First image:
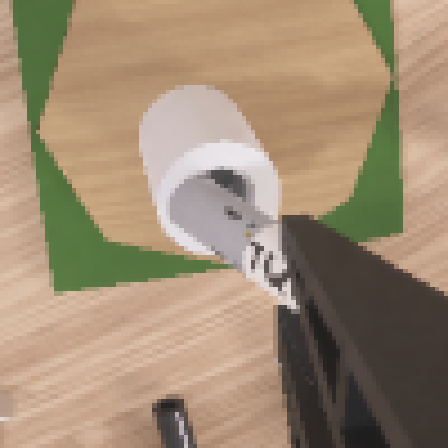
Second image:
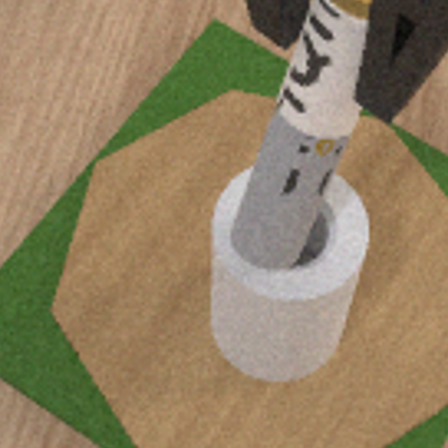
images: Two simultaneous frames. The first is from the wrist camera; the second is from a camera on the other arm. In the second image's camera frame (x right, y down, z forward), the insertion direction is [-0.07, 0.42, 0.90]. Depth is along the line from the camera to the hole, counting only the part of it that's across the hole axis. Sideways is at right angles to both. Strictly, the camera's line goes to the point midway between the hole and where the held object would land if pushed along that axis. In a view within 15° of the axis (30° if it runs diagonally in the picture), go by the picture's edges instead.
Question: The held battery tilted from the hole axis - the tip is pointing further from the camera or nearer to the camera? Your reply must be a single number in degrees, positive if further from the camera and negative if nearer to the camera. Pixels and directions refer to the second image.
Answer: -18
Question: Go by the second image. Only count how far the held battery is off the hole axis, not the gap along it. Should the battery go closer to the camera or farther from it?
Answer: Farther
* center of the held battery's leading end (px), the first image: (192,202)
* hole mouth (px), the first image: (219,199)
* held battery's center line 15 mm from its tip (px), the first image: (235,230)
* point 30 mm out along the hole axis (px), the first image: (251,273)
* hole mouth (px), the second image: (290,227)
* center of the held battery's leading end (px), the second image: (264,243)
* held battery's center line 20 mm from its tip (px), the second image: (304,143)
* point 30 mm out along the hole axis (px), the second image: (307,118)
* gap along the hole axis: 1.8 mm
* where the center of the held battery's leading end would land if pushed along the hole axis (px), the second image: (264,249)
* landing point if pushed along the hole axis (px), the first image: (190,198)
